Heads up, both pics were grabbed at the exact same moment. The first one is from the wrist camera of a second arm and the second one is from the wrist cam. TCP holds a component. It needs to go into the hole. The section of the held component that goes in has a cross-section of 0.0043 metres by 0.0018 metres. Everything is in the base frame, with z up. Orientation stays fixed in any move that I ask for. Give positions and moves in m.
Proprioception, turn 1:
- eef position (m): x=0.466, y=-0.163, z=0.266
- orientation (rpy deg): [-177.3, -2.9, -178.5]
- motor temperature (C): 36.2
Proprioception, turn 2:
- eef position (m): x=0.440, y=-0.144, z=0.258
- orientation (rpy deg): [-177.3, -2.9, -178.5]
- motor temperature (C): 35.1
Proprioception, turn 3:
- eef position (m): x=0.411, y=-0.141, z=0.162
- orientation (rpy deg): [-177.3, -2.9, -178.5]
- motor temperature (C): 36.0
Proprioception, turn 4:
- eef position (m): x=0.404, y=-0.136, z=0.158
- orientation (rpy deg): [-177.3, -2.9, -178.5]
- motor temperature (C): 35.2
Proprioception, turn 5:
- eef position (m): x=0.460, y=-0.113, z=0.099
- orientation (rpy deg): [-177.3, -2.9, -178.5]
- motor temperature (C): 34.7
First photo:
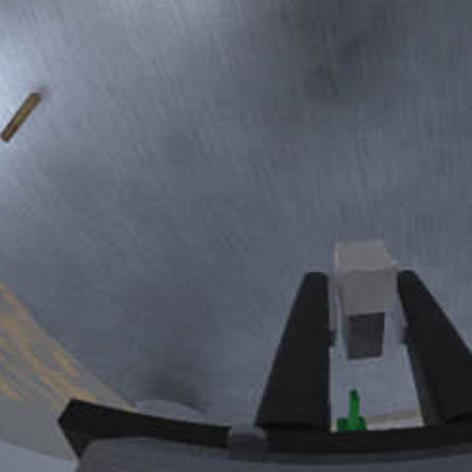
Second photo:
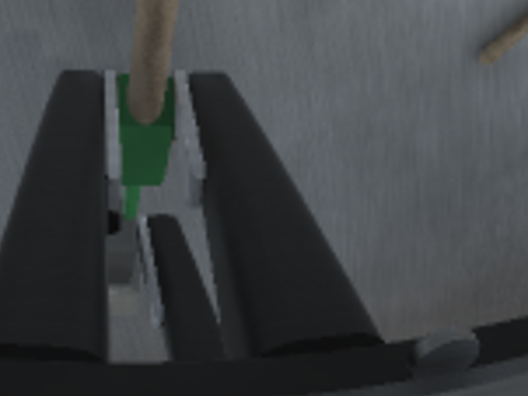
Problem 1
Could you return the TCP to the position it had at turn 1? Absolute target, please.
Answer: x=0.466, y=-0.163, z=0.266
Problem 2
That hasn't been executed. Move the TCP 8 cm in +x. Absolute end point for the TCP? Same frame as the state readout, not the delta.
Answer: x=0.540, y=-0.113, z=0.099
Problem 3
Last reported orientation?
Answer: [-177.3, -2.9, -178.5]
